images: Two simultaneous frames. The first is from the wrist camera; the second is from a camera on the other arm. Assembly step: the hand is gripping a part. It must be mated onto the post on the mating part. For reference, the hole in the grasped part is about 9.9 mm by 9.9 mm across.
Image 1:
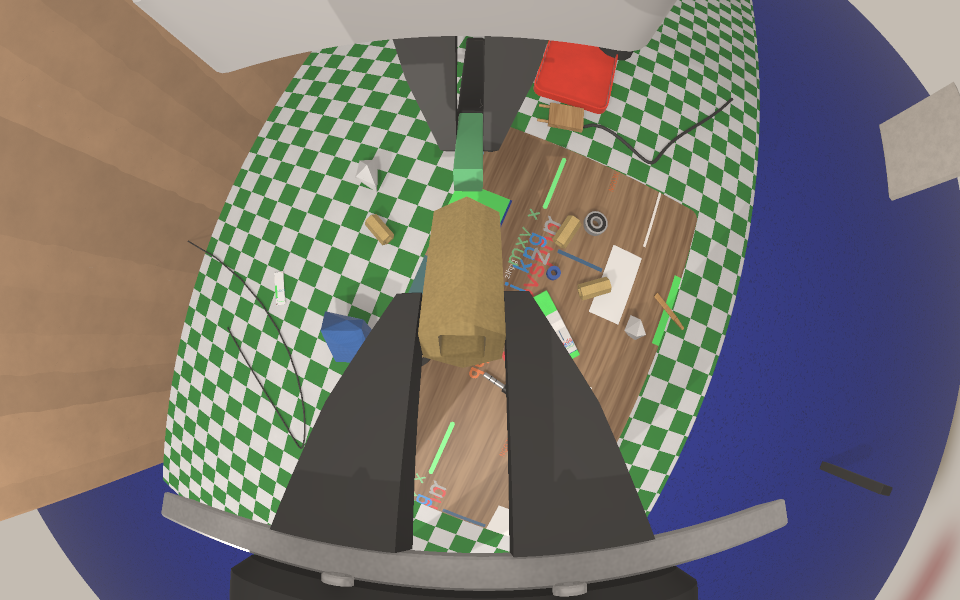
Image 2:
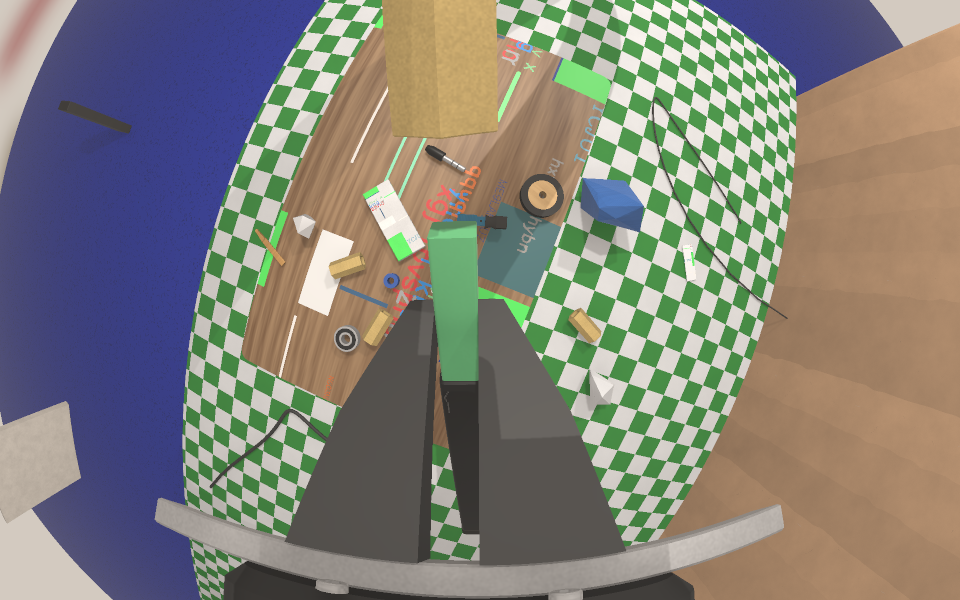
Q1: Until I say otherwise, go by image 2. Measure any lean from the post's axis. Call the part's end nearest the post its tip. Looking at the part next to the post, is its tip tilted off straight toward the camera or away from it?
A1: Its tip is tilted off away from the camera.
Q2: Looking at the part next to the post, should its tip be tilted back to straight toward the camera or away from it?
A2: Its tip should be tilted back toward the camera.
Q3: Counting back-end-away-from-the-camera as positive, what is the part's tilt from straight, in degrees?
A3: -4.8 degrees
